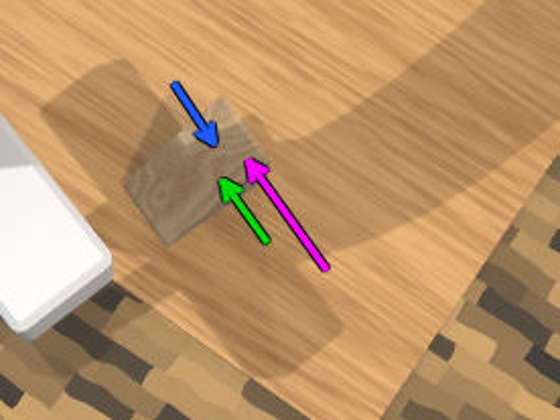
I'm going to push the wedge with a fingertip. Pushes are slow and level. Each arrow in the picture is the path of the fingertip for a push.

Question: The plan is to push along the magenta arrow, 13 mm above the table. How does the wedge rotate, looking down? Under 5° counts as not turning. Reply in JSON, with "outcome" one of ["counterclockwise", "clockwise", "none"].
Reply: {"outcome": "counterclockwise"}
